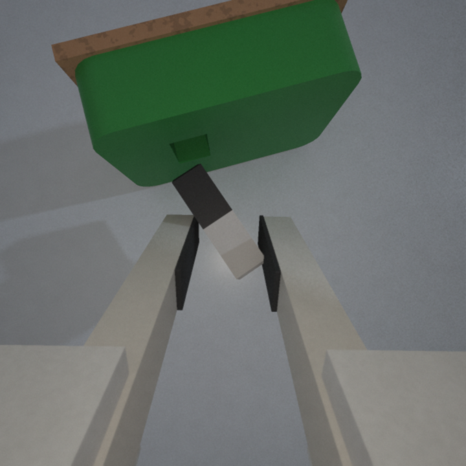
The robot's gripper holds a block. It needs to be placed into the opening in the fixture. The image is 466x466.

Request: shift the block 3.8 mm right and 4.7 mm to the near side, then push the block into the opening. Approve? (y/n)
No. That move goes the wrong way. Swing the block's rear end 18° left, pivoting on its tip. Shift the block 3.8 mm right and 4.7 mm to the far side. Then guide it straight in.

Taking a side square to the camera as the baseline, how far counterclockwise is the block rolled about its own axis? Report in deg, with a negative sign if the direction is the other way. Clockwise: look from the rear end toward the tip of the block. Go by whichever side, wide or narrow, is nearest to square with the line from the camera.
-2
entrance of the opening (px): (191, 150)
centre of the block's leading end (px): (189, 179)
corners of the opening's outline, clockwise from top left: (169, 143), (206, 133), (210, 155), (179, 163)
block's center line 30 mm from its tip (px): (237, 250)
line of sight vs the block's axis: 72°
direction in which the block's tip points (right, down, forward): [-0.56, -0.82, 0.08]

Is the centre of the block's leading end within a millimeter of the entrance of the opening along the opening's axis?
no
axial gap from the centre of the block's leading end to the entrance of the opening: 11.9 mm
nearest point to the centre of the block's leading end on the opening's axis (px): (200, 180)
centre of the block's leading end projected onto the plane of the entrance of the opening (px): (180, 147)
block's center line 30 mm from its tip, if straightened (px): (211, 262)
